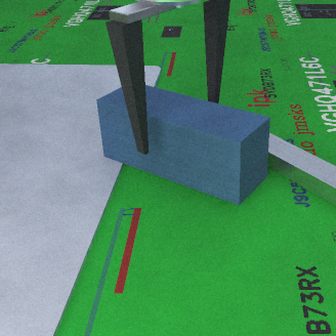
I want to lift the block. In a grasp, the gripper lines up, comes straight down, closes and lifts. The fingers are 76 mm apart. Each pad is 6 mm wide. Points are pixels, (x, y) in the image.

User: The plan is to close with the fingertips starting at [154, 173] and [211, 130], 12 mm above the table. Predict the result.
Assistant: It's held firmly, and lifts cleanly.
